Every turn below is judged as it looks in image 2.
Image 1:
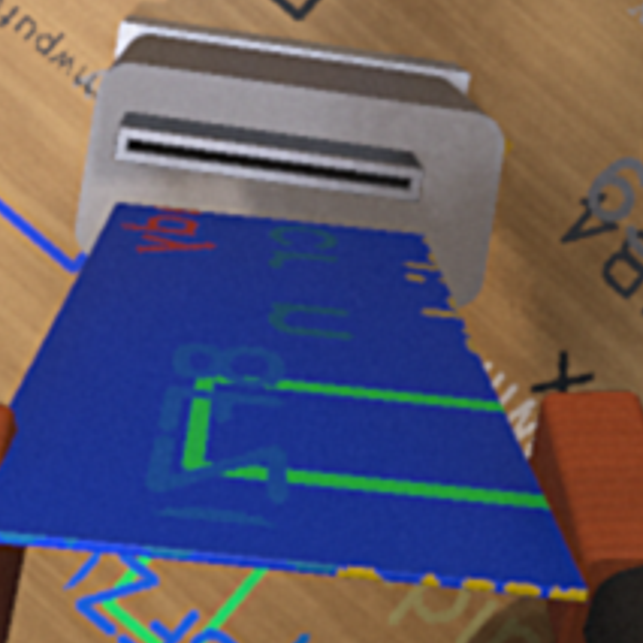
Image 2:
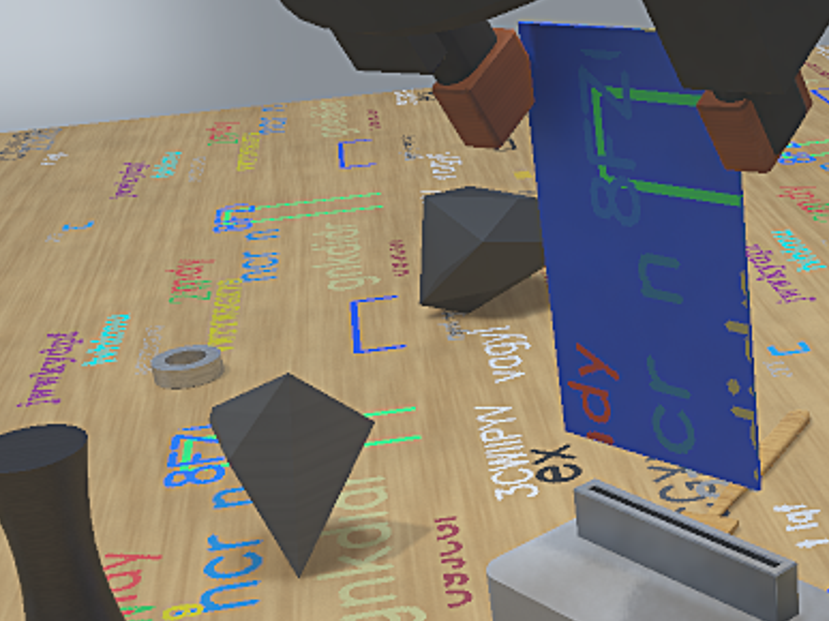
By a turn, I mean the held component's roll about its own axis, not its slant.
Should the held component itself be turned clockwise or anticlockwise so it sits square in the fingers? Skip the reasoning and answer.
Anticlockwise
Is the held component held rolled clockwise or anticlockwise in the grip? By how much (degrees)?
Clockwise, 7°
